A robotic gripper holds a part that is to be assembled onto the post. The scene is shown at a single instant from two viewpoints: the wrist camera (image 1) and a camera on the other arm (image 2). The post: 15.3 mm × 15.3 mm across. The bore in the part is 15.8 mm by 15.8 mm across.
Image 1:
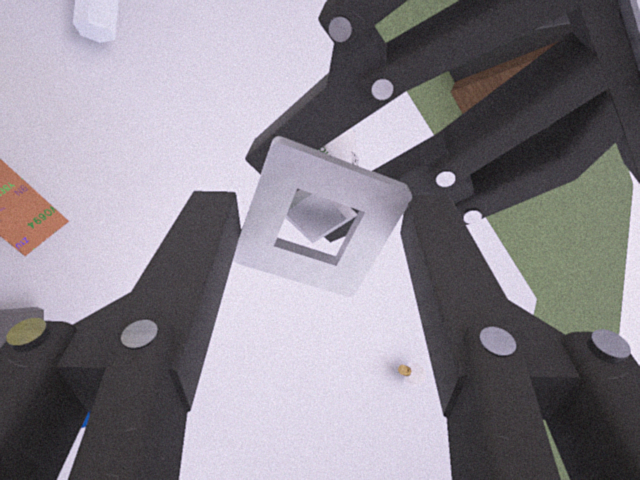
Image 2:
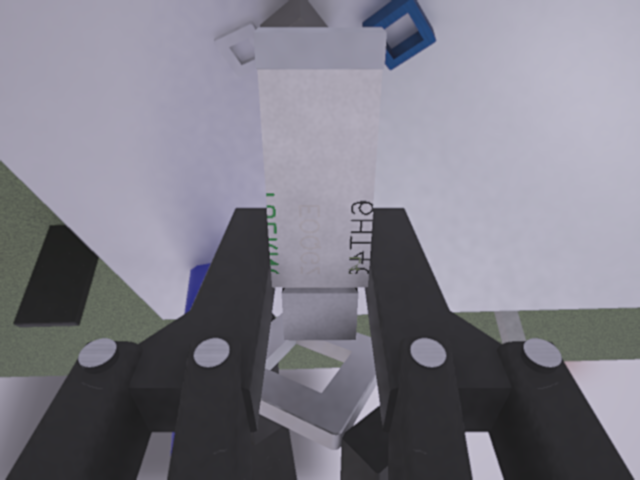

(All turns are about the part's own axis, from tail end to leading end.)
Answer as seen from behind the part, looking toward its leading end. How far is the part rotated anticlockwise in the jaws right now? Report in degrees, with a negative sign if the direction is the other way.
-21.2
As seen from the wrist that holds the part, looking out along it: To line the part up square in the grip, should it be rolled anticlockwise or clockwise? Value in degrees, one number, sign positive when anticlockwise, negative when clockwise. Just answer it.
21.2
